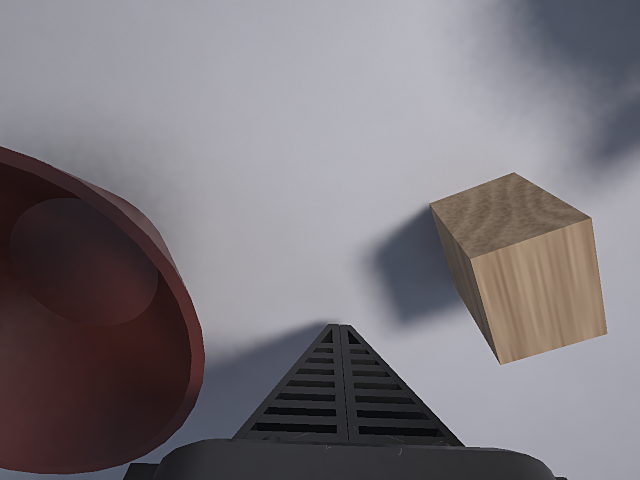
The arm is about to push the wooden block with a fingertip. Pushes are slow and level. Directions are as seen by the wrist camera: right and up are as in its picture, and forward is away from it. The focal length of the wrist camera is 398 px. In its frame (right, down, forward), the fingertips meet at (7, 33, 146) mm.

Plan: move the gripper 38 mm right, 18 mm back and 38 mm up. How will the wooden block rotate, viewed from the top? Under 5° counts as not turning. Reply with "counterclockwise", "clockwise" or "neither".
clockwise

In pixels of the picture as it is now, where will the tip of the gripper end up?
(458, 224)
